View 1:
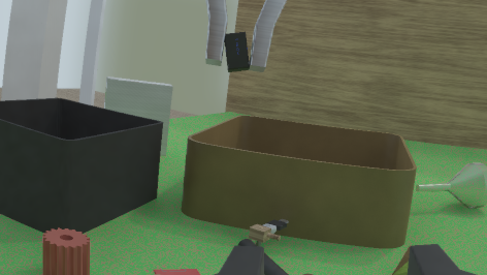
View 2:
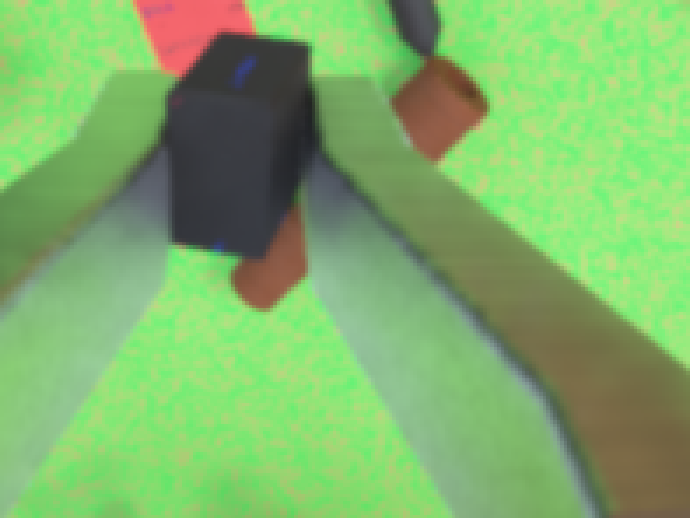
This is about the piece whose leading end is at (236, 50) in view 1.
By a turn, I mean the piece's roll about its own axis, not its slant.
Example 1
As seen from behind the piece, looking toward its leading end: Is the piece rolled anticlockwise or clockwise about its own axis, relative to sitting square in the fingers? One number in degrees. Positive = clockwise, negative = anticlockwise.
+15
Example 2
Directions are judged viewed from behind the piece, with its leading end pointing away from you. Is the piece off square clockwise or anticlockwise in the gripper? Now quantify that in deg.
15° clockwise
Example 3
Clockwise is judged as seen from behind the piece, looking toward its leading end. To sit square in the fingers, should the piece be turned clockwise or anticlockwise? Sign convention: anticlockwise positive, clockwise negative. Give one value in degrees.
+15
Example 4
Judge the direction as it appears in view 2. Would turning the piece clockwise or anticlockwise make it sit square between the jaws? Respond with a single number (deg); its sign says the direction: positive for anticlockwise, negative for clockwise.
+15
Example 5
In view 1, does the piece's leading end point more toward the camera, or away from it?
toward
